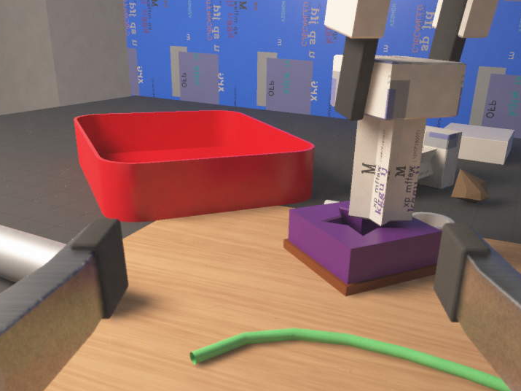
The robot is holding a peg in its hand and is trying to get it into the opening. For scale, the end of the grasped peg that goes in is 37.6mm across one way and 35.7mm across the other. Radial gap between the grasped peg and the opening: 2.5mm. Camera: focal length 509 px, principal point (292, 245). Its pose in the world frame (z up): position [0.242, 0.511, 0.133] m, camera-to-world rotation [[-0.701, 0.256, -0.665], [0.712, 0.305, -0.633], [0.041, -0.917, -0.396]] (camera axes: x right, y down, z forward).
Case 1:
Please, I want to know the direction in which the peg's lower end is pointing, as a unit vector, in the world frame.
[0.00, 0.00, -1.00]
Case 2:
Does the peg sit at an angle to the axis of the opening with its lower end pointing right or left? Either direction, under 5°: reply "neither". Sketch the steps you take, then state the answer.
Lower end at (379, 216)
50 mm back along its center line: (389, 134)
If it were straight, that would be at (388, 134)
The difference has a component of 0.5 px right
At about 1.77 px/mm, that's 0.5 / 1.77 = 0.3 mm
Its rear end leans asin(0.3 / 50) = 0° that way
Answer: neither
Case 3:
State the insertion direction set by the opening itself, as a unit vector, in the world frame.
[0.00, 0.00, -1.00]
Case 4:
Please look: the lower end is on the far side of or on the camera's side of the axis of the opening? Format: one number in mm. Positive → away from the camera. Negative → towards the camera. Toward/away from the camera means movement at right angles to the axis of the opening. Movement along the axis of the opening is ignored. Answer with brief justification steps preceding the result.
Lower end at (379, 216), opening at (362, 219)
Gap along the axis ≈ 1.4 mm
Pushed straight in, it lands at (379, 218)
Its miss has a component of 3.0 px away from the camera
Scale that way ≈ 0.55 px/mm
Offset = 3.0 / 0.55 = 5.5 mm
Answer: 5.5
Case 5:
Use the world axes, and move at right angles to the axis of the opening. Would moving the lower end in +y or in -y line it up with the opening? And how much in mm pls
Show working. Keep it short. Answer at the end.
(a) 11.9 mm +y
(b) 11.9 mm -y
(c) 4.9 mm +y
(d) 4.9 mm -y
Move right ≈ -9.6 mm, along [-0.56, 0.83, 0.00]
Move away from the camera ≈ -5.4 mm, along [-0.83, -0.56, 0.00]
y: -9.6 × 0.83 + -5.4 × -0.56 = -4.9 mm
Answer: d
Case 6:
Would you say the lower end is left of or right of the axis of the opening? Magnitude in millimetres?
9.6 mm right
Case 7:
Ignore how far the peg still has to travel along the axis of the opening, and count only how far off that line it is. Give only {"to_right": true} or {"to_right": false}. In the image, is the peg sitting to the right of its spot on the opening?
{"to_right": true}
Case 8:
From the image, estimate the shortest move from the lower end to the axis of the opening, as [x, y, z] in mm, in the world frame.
[9.9, -4.9, 0.0]
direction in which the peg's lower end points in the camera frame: [-0.05, 0.92, 0.40]
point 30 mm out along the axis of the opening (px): (367, 171)
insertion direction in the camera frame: [-0.04, 0.92, 0.40]
